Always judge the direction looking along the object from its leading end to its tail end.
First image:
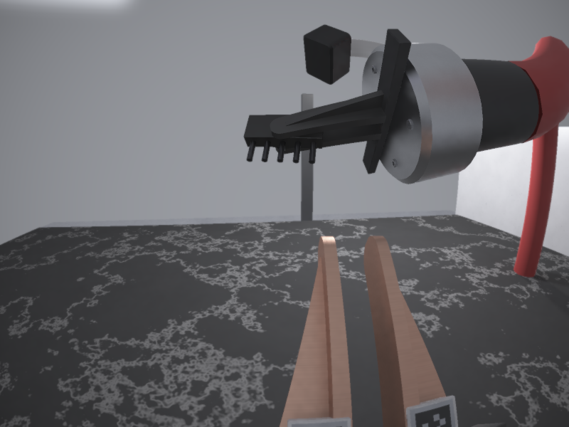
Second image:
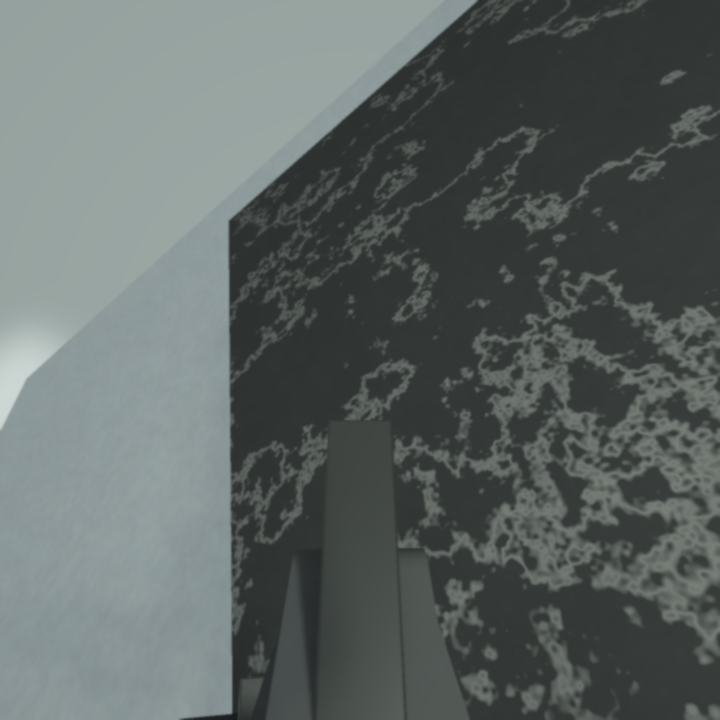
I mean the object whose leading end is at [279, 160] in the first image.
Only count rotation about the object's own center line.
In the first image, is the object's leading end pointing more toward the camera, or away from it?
toward
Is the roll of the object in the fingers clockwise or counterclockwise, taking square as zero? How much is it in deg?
0°
